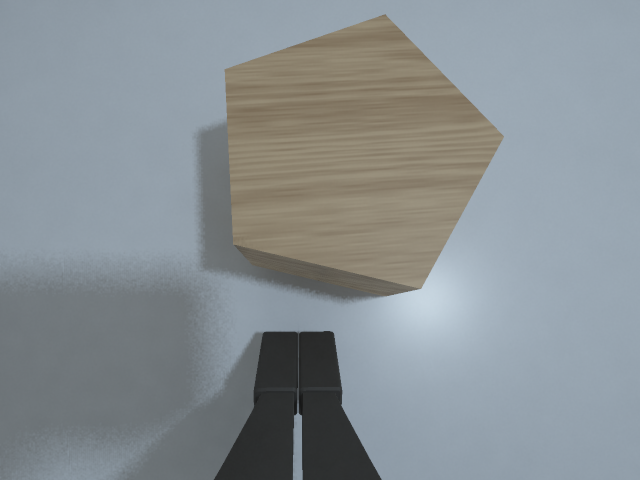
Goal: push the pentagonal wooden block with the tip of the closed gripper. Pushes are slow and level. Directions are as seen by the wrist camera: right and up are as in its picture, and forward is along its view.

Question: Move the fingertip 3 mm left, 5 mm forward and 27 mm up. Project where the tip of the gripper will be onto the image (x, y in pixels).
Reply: (290, 243)

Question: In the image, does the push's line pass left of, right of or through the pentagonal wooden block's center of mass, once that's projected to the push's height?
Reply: Left of it

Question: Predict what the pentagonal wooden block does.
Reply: It slides, and turns clockwise by about 5° (seen from above).
